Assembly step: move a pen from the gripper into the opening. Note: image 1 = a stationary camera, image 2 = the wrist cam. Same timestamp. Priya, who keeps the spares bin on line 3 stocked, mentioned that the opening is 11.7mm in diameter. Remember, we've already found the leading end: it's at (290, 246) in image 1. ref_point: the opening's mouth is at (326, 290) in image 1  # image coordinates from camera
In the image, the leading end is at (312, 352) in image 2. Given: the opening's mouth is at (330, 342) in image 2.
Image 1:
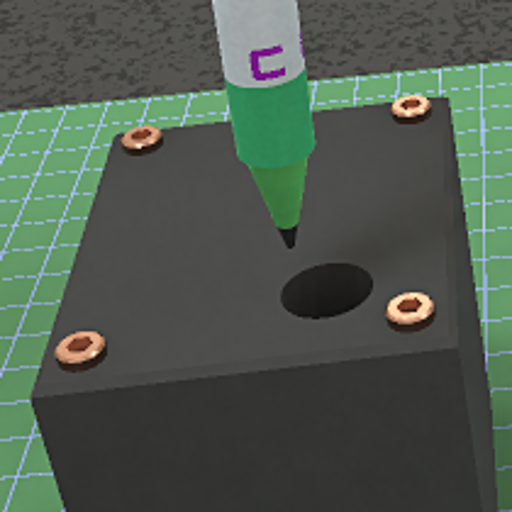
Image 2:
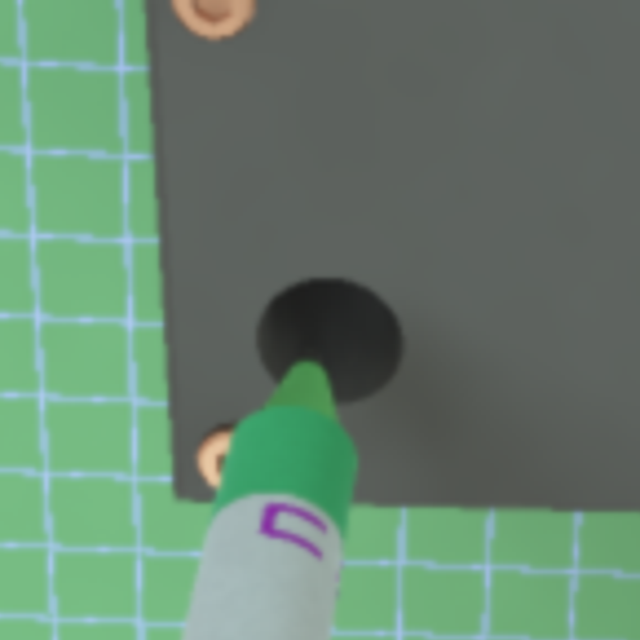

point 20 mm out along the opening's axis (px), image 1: (300, 154)
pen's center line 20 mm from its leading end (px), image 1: (269, 105)
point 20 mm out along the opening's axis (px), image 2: (303, 478)
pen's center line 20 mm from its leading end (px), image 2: (282, 507)
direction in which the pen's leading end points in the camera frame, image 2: [-0.02, -0.52, 0.86]
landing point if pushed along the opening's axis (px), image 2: (322, 305)
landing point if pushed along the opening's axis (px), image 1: (300, 295)

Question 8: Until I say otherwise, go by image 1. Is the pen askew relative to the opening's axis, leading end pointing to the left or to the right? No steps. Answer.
left

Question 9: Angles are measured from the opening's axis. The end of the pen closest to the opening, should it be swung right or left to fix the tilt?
It should be swung right.

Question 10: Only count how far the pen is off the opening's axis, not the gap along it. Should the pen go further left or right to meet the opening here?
right

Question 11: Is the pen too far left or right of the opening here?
left
